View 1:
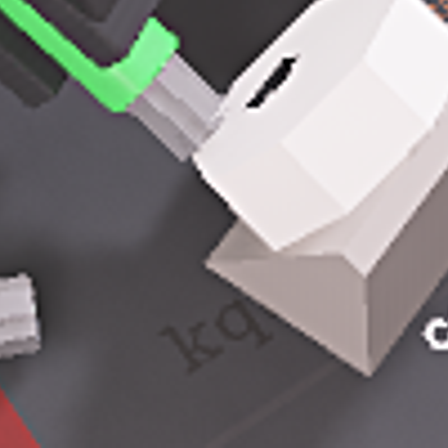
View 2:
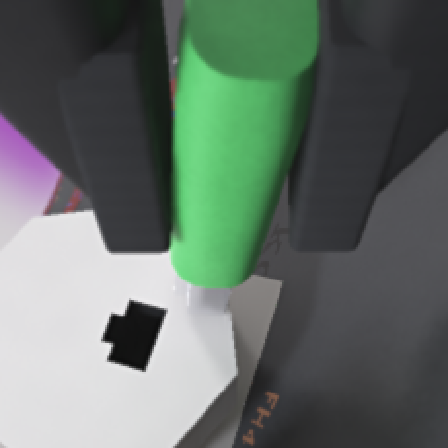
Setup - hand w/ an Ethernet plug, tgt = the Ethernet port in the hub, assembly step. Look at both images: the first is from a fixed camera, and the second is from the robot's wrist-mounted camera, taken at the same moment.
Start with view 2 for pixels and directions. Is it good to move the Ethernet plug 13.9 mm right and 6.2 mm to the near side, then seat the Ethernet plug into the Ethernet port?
Not yet. That move goes the wrong way. Tilt the Ethernet plug's rear end 7° left and 4° to the far side, pivoting on its leading end. Twist it 16° clockwise, as seen from its rear end. Move the Ethernet plug 13.9 mm left and 6.2 mm to the near side. Then slide it straight in.
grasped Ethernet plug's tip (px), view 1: (208, 133)
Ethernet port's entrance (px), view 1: (271, 82)
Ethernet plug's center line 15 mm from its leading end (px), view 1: (147, 78)
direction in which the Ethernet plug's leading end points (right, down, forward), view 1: [0.74, 0.68, 0.01]
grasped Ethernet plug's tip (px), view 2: (205, 283)
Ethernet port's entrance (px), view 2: (137, 335)
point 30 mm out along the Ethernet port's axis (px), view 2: (97, 236)
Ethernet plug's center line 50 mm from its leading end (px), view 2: (250, 28)
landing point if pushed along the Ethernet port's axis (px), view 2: (206, 285)
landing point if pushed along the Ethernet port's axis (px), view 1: (210, 136)
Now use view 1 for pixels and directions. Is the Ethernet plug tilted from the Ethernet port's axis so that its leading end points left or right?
right
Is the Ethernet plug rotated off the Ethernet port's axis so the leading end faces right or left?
right
